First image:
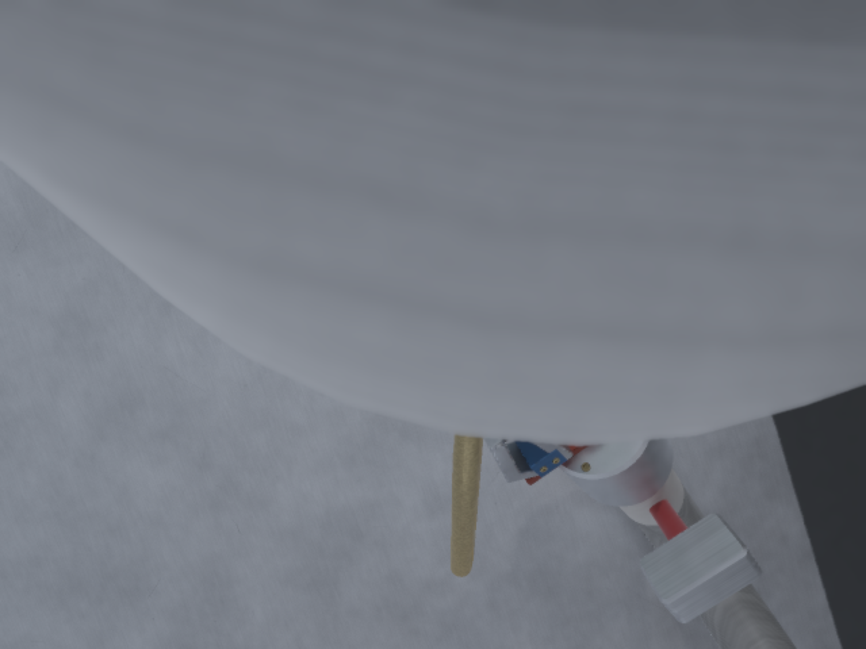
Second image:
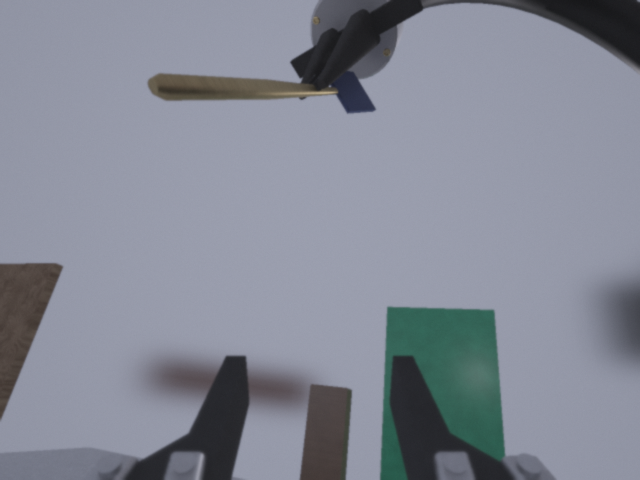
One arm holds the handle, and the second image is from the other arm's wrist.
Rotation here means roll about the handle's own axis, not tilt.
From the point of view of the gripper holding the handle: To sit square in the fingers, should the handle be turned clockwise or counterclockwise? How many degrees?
counterclockwise, 15°
